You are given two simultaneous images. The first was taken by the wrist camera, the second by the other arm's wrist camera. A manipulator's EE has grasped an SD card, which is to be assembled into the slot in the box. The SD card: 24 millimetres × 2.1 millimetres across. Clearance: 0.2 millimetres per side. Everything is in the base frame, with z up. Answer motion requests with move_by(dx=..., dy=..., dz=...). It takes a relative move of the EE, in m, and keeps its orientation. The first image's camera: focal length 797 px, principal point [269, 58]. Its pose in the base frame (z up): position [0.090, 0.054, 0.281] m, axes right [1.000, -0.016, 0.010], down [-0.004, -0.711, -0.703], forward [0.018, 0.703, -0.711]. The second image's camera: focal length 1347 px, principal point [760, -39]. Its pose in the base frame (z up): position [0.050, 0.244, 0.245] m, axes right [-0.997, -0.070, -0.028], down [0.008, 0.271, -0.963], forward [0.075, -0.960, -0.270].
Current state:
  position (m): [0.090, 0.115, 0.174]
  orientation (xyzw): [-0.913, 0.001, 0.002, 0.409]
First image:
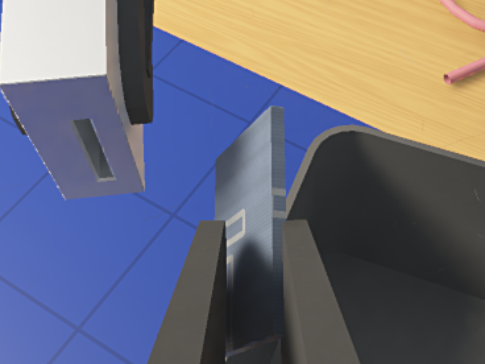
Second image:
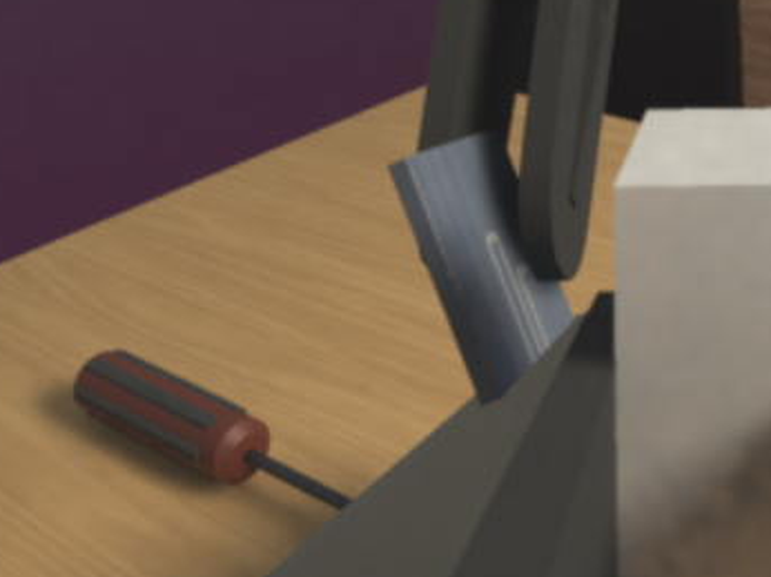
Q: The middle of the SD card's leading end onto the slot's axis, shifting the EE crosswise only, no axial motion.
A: move_by(dx=-0.025, dy=0.000, dz=-0.010)
